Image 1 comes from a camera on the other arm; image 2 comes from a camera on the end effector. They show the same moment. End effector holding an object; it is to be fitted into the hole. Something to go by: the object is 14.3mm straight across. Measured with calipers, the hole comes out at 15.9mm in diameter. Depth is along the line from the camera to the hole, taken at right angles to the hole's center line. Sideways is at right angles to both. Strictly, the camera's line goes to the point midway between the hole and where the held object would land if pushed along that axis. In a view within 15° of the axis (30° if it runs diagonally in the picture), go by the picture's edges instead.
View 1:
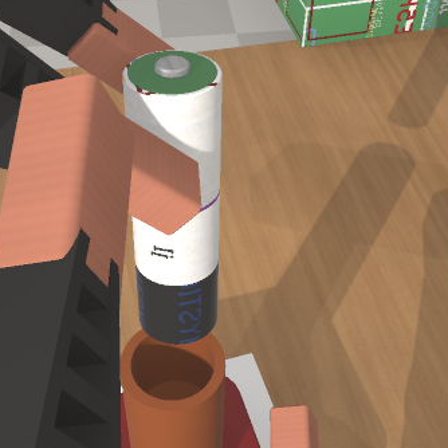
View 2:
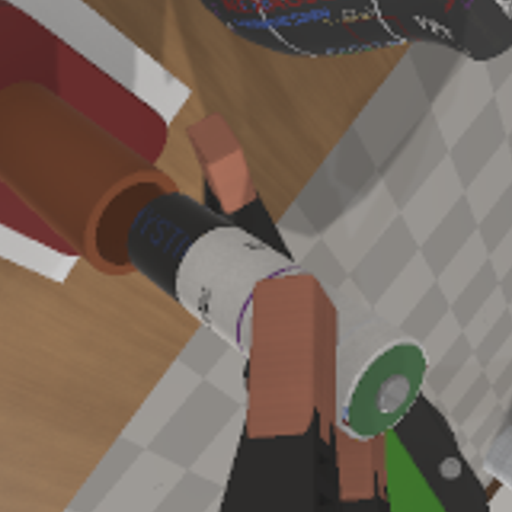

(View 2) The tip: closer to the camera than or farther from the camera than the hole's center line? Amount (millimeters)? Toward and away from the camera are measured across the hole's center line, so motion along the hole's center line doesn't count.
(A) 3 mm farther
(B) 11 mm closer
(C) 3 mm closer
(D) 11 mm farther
C

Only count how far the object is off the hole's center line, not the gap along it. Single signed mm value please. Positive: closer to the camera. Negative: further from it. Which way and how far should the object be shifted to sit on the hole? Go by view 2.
-3

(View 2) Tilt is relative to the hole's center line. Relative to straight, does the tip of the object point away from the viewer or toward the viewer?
away

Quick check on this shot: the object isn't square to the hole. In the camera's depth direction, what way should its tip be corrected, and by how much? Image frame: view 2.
Toward the camera, 8°
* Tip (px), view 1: (178, 316)
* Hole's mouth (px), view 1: (172, 363)
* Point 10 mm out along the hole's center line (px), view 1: (171, 332)
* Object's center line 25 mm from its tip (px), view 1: (175, 208)
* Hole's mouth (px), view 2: (134, 224)
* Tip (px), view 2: (164, 234)
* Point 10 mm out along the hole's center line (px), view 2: (169, 252)
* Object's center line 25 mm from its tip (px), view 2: (260, 302)
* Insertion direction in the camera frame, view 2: [-0.70, -0.46, 0.55]
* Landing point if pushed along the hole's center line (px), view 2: (130, 206)
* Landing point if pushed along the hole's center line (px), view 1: (179, 346)

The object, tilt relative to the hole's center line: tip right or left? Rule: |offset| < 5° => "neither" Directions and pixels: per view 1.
neither
